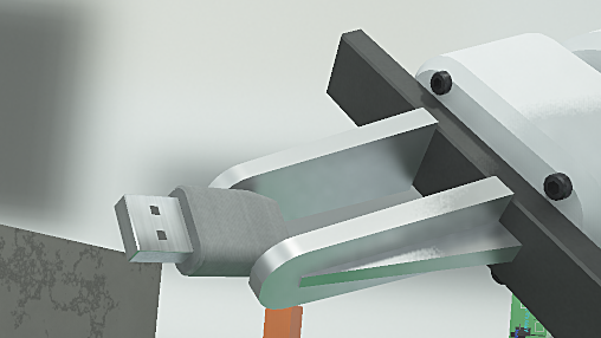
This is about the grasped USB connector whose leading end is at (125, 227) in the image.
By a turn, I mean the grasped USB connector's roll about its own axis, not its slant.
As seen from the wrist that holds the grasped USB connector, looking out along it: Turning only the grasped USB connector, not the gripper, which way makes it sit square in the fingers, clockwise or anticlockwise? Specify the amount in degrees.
17° clockwise
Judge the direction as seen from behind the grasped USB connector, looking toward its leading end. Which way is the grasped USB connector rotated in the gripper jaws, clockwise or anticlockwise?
anticlockwise
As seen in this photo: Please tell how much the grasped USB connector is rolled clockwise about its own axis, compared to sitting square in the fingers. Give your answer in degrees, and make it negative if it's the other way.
17
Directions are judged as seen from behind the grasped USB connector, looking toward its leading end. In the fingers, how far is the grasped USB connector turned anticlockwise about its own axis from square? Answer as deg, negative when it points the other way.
17
